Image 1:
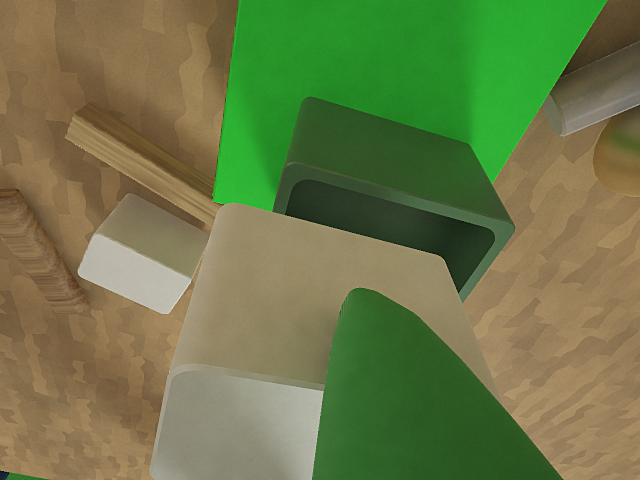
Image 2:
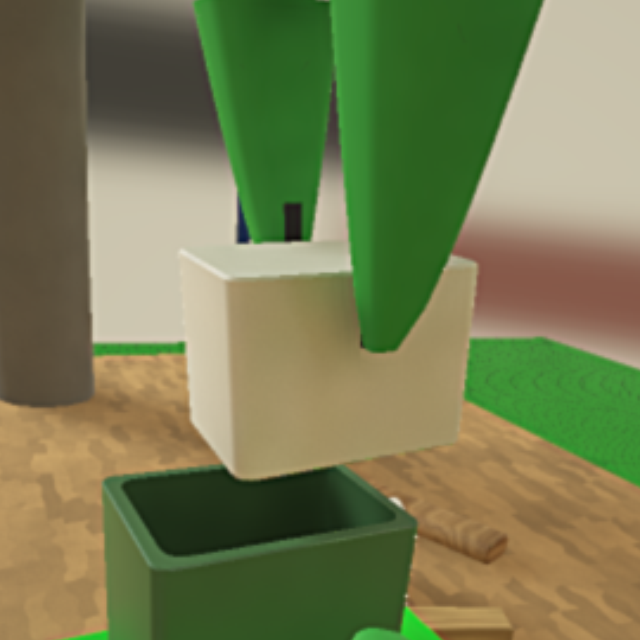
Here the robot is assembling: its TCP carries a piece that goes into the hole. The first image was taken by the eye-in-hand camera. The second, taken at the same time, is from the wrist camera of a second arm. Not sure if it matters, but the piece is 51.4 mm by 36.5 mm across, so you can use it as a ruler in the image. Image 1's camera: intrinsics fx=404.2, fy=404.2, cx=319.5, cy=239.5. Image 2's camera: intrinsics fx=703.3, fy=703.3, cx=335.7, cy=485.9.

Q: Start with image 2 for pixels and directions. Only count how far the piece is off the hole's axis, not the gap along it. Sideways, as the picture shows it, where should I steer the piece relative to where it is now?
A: Further left
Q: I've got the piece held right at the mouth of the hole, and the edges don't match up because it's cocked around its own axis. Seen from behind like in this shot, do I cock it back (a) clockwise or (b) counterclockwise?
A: b
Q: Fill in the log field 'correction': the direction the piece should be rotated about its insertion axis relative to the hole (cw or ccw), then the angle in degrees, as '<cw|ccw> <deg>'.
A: ccw 3
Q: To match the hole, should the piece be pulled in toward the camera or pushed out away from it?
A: Pulled in
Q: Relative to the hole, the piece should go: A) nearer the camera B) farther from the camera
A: A
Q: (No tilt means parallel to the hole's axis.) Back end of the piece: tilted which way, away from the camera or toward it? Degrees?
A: Toward the camera, 3°
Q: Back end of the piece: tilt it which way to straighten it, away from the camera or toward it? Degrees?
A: Away from the camera, 3°
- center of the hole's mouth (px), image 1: (374, 261)
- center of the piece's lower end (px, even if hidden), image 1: (315, 288)
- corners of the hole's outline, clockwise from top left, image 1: (295, 174), (502, 231), (435, 326), (265, 286)
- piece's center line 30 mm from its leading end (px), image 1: (319, 409)
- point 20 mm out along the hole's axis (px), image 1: (378, 318)
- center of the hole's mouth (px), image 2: (258, 499)
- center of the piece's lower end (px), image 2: (322, 430)
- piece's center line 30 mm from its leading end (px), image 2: (324, 294)
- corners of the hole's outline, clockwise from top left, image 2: (116, 480), (322, 457), (404, 519), (166, 560)
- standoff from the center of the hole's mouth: 0.0145 m
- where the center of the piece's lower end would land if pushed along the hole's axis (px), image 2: (316, 489)
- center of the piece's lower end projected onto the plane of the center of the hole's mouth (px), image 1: (319, 249)
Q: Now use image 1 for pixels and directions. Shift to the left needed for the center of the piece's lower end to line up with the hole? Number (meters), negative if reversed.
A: -0.0146
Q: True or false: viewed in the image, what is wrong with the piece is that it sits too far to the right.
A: False
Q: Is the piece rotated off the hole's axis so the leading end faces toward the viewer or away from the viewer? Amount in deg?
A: toward, 1°
